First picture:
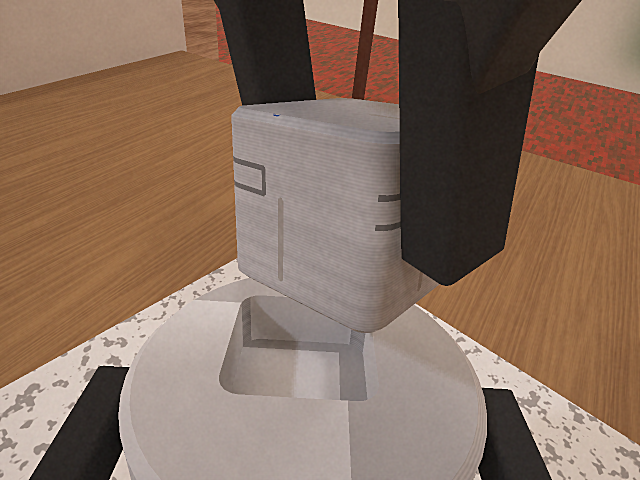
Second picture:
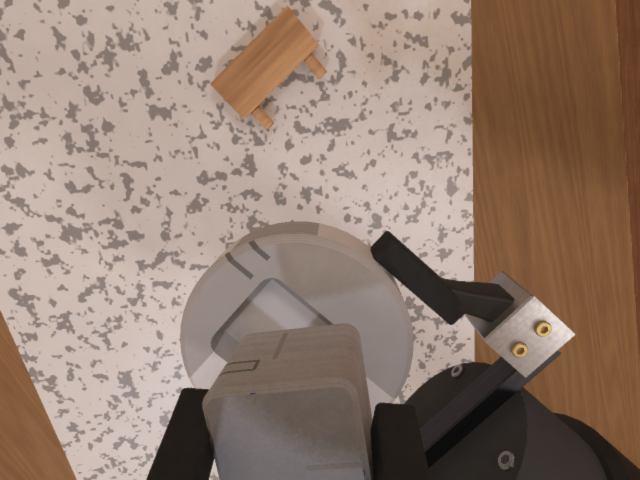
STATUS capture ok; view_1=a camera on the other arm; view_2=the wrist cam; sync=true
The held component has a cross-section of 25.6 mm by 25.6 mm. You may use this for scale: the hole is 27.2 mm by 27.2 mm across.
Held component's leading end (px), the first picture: (348, 271)
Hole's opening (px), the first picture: (302, 340)
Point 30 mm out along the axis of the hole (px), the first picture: (310, 193)
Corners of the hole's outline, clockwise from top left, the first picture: (243, 294), (368, 301), (381, 402), (213, 392)
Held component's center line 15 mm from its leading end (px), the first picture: (355, 177)
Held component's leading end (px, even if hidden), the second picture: (307, 381)
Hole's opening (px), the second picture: (277, 341)
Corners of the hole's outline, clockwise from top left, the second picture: (270, 271), (350, 338), (283, 405), (204, 344)
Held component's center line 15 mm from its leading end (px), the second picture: (296, 424)
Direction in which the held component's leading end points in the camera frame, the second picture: [0.10, -0.21, 0.97]
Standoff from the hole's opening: 0.0200 m
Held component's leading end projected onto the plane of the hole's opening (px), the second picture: (311, 339)
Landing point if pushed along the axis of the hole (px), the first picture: (338, 366)
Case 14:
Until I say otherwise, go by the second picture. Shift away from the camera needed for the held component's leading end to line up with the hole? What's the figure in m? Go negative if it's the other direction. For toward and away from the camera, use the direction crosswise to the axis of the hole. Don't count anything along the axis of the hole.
0.0025
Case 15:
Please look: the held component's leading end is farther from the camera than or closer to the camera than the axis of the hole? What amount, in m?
0.0025 m closer
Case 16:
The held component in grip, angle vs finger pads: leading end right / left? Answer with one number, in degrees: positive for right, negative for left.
6
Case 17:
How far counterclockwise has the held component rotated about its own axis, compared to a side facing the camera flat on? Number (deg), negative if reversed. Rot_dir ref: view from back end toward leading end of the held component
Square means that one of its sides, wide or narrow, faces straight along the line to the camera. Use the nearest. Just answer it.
22
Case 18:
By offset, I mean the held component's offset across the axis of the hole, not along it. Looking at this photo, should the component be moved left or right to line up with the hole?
It should be moved left.
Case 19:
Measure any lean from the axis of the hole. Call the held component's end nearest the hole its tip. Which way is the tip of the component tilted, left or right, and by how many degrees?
Right, 5 degrees
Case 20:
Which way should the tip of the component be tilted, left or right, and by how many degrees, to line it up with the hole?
Left, 5 degrees
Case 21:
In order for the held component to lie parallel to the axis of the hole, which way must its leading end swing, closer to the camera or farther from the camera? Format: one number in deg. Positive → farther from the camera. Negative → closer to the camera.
-1
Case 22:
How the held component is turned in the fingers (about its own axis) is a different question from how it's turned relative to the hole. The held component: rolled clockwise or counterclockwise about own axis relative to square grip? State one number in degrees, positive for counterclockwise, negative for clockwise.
14
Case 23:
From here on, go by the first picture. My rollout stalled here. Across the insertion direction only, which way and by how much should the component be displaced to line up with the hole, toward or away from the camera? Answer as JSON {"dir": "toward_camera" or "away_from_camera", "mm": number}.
{"dir": "away_from_camera", "mm": 6.0}
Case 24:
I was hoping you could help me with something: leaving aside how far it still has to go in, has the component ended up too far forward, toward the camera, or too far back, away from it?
forward
